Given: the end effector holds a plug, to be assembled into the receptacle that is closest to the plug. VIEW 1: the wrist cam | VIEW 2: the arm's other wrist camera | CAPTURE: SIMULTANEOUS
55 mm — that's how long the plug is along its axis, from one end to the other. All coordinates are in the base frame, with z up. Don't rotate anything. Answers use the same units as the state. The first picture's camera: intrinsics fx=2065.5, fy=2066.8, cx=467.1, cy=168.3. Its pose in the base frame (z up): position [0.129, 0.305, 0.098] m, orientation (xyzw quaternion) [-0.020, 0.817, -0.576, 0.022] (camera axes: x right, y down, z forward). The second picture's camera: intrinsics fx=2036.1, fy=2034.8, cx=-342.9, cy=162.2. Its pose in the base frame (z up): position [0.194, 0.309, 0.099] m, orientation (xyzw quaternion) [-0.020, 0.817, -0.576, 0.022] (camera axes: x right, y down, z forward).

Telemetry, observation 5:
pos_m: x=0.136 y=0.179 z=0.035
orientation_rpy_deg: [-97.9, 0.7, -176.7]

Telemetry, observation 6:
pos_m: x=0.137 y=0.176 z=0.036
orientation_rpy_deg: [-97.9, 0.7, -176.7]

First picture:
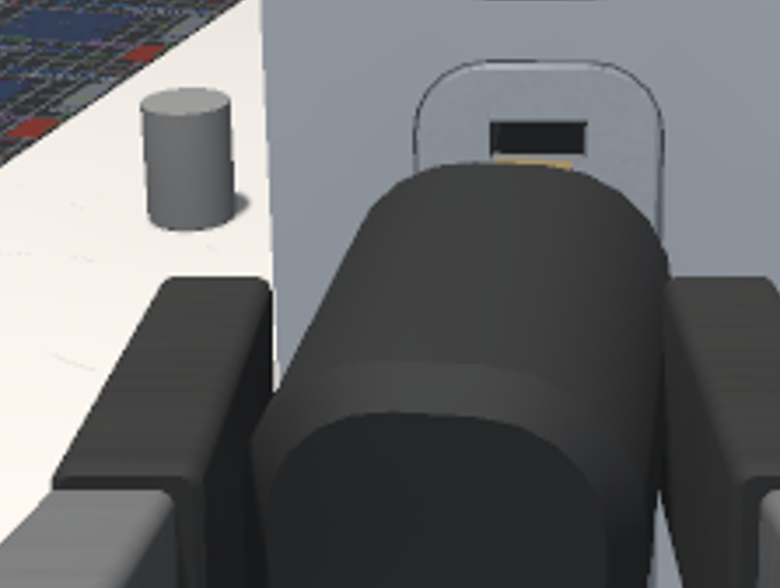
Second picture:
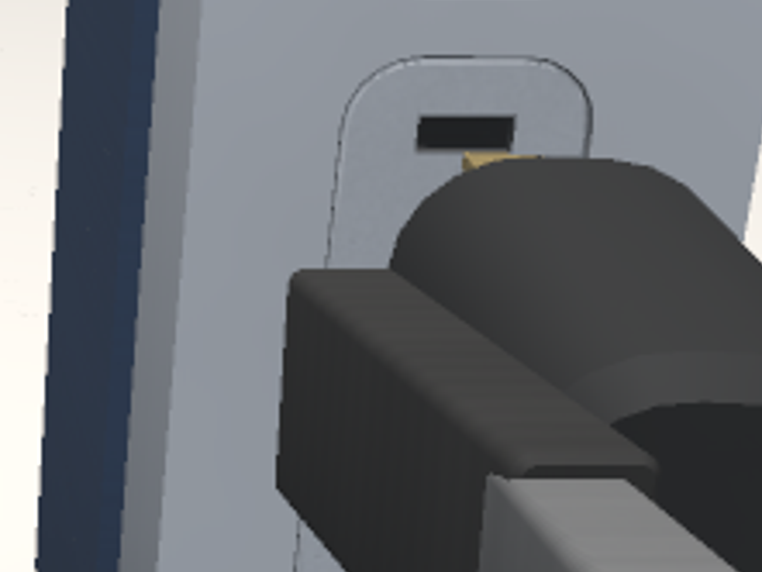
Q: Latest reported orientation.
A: [-97.9, 0.7, -176.7]

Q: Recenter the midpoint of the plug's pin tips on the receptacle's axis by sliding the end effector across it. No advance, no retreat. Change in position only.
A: x=0.000 y=0.000 z=-0.001

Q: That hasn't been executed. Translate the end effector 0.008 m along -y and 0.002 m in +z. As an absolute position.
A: x=0.137 y=0.168 z=0.038

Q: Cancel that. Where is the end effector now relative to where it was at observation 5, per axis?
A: x=0.001 y=-0.003 z=0.001
